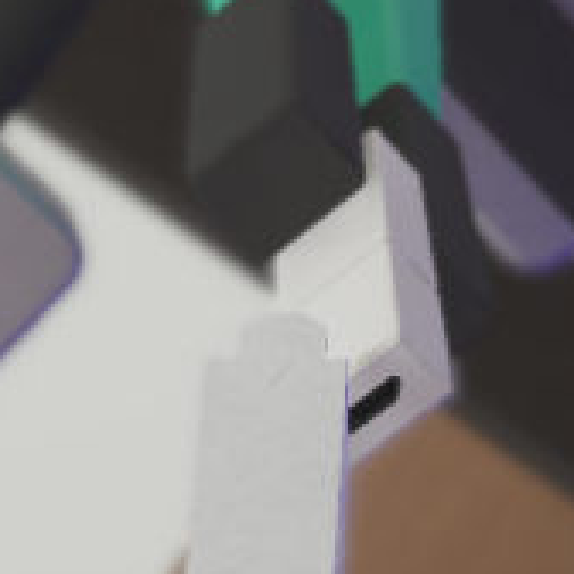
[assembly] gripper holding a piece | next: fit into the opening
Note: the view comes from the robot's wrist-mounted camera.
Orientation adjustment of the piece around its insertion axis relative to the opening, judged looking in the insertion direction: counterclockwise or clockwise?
counterclockwise
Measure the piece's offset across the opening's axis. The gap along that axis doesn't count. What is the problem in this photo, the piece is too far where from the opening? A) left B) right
A
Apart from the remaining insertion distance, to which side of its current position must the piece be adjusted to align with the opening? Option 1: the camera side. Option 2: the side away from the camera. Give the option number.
2
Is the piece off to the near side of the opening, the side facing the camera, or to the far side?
near
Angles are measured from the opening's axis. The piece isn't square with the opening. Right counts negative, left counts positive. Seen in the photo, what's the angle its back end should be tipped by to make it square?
-2°
